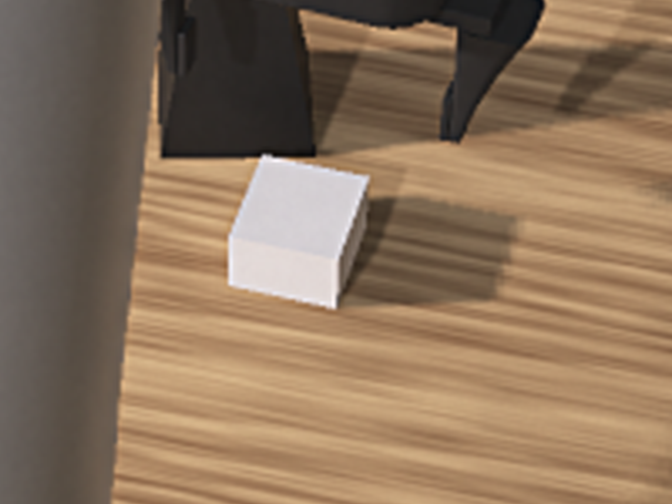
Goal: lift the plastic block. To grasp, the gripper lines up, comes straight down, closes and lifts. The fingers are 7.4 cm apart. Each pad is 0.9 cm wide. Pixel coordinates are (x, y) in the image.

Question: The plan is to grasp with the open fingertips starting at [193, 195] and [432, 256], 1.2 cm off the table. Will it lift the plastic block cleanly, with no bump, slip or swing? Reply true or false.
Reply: true
